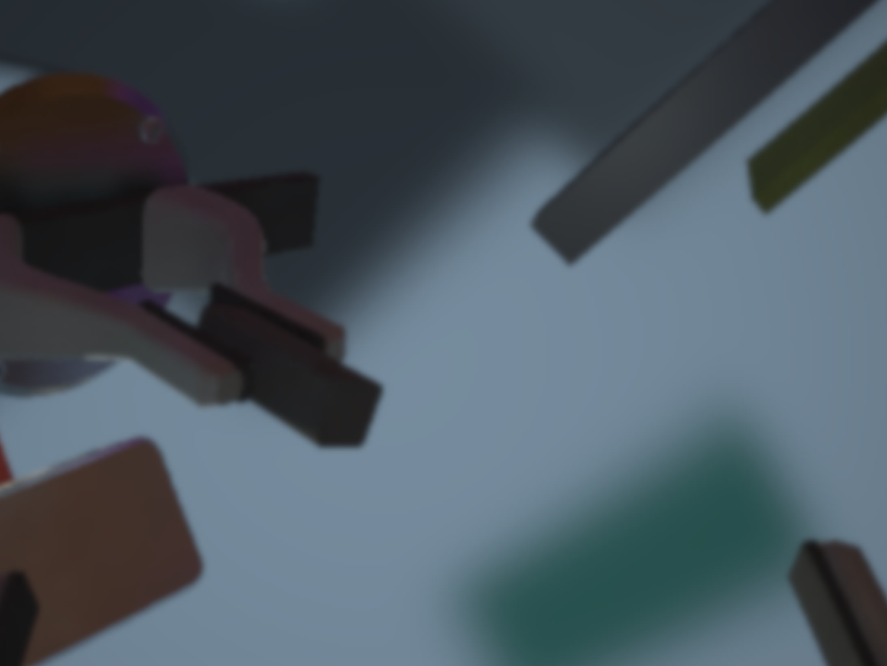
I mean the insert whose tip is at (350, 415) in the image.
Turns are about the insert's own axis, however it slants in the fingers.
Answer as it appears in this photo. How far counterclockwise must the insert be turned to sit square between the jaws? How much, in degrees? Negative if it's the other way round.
19
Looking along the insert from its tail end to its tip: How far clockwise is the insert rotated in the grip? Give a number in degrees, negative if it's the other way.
-19
